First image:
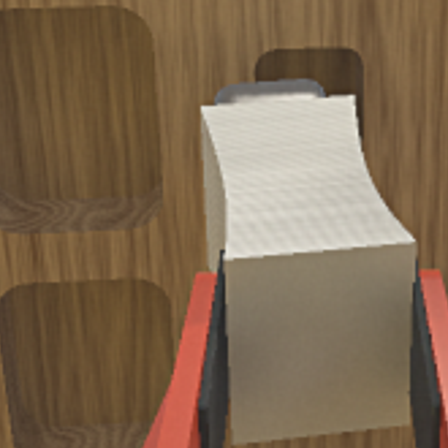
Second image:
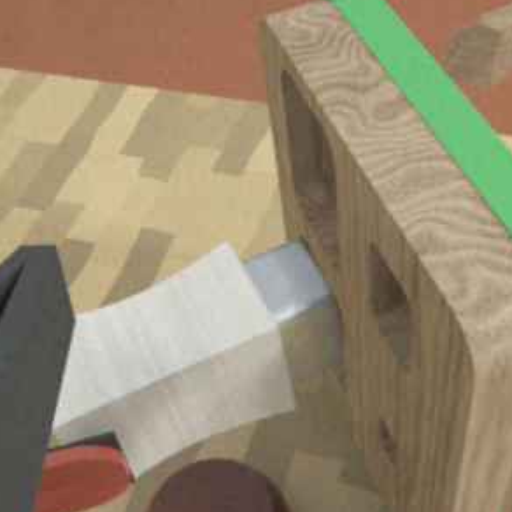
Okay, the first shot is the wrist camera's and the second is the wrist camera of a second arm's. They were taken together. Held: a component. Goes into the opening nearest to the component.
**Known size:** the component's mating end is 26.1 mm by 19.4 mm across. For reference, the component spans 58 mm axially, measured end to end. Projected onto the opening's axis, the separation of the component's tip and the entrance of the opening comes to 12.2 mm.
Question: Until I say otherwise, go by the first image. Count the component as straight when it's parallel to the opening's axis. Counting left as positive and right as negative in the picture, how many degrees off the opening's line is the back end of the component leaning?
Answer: -4°

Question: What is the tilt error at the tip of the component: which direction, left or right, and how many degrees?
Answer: Left, 4°

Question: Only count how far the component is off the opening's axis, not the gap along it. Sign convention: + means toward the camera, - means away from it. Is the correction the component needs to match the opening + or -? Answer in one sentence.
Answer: The correction is -.

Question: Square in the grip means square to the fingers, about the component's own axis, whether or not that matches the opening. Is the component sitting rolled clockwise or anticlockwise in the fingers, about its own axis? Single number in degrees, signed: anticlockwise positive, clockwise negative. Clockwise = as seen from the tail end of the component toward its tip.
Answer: 0

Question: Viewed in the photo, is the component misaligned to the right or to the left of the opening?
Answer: Left

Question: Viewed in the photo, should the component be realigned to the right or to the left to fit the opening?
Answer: Right

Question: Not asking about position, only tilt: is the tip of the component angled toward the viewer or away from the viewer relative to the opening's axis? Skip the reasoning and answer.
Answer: toward

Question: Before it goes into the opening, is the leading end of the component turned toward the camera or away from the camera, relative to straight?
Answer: toward
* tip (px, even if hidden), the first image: (269, 144)
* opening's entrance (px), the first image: (309, 114)
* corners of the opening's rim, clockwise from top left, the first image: (253, 49), (363, 46), (362, 176), (257, 180)
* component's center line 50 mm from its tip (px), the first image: (312, 311)
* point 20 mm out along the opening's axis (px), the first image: (318, 163)
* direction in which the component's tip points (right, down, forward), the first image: [-0.16, -0.42, 0.89]
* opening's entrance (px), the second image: (389, 310)
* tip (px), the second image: (321, 301)
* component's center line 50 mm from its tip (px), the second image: (99, 400)
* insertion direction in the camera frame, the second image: [0.93, -0.32, 0.16]
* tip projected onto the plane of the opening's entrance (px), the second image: (373, 283)
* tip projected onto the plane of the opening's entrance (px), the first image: (267, 116)
